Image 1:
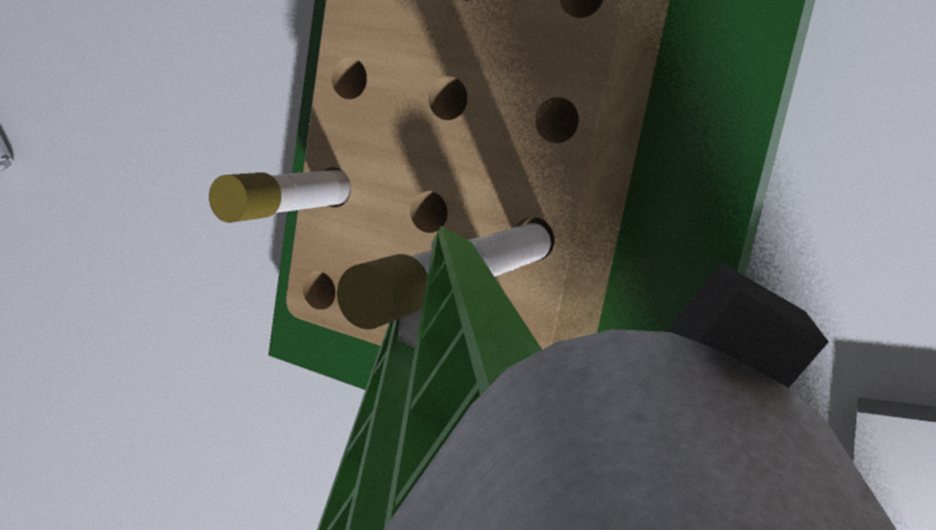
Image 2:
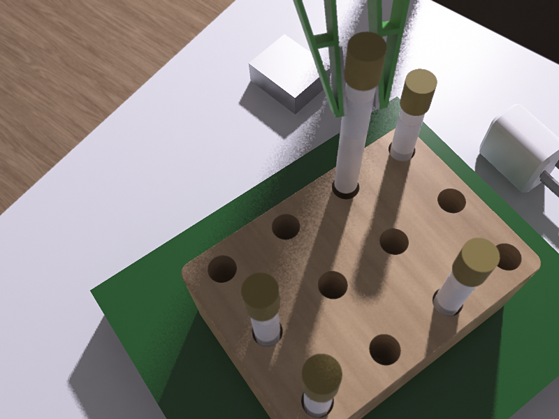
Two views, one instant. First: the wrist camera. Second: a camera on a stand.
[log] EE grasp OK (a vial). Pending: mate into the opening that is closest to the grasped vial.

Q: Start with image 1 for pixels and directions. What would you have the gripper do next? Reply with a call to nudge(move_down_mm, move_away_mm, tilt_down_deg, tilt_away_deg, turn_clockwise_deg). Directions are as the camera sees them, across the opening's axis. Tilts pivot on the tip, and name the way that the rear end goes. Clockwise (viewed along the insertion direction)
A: nudge(-0.7, 0.4, 0, 0, 0)
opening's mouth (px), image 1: [533, 239]
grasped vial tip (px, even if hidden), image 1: [533, 241]
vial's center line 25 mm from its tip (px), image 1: [499, 252]
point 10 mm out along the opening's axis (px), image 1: [520, 243]
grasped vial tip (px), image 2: [345, 184]
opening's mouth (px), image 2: [345, 187]
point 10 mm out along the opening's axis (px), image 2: [347, 176]
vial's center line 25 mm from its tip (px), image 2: [350, 154]
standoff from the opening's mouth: 1.3 mm
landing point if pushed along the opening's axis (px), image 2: [345, 185]
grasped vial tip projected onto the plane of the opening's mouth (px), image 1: [535, 241]
